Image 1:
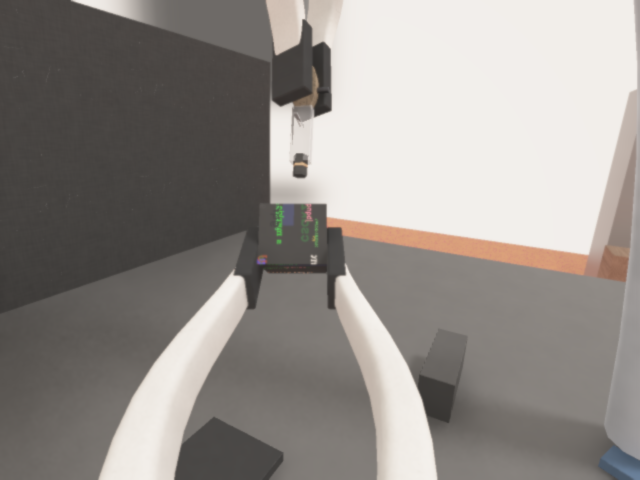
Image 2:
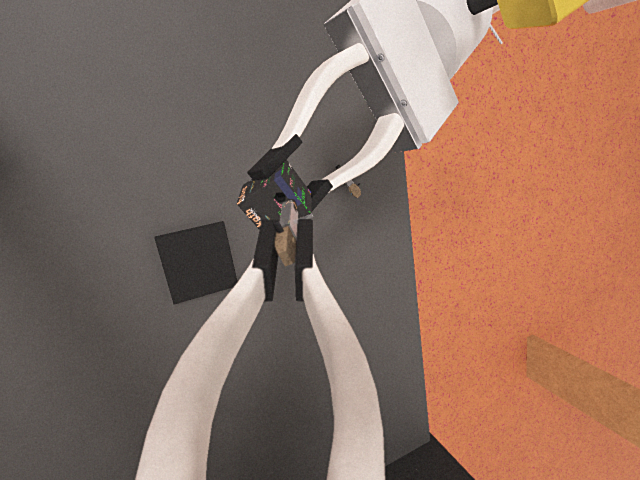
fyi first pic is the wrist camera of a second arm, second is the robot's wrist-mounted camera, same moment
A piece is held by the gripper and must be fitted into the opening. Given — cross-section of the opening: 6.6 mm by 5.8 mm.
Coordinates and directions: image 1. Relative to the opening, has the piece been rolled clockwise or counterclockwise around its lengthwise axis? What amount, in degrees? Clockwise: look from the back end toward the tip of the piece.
10 degrees clockwise

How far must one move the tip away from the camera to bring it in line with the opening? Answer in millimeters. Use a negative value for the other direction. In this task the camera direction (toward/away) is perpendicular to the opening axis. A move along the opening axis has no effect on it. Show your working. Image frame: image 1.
Image 1: tip at (299, 176), opening at (303, 209)
Image 2: tip at (290, 203), opening at (280, 197)
Let g be the gap along the axis, d the offset away from image 1's camera, and s the offset to the right in image 1
s ≈ -1.5 mm
In image 1 it looks 13.5 mm out along the axis: 0.96 g - 0.29 d = 13.5
In image 2 it looks 2.2 mm out along the axis: 0.46 g + 0.64 d - 0.62 s = 2.2
Solving: g = 12.0 mm, d = -6.7 mm
Answer: 6.7

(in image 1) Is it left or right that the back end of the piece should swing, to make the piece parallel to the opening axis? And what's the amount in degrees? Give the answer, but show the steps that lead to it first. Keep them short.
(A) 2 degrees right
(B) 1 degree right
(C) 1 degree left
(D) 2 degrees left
Tip at (299, 176)
30 mm back along its center line: (303, 109)
If it were straight, that would be at (300, 110)
The difference has a component of 2.5 px right
At about 2.35 px/mm, that's 2.5 / 2.35 = 1.1 mm
Its back end leans asin(1.1 / 30) = 2° that way, so its tip points left
Answer: D

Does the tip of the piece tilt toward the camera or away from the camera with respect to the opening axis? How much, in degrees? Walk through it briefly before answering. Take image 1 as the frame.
Tip at (299, 176)
30 mm back along its center line: (303, 109)
If it were straight, that would be at (300, 110)
The difference has a component of 0.9 px toward the camera
At about 1.29 px/mm, that's 0.9 / 1.29 = 0.7 mm
Its back end leans asin(0.7 / 30) = 1° that way, so its tip points away from the camera
Answer: 1 degree away
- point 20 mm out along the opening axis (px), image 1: (303, 164)
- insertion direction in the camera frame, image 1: [0.00, 0.98, -0.21]
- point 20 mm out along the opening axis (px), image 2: (277, 216)
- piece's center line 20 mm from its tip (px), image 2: (289, 222)
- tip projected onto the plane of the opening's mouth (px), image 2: (291, 193)
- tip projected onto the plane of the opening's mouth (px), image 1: (299, 204)
